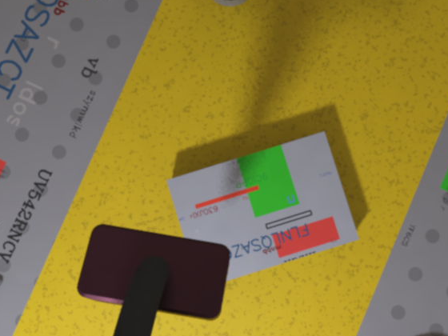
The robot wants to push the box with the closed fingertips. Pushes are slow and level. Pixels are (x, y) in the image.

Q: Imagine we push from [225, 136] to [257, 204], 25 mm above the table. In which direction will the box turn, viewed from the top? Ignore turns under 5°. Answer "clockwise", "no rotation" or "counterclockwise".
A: no rotation
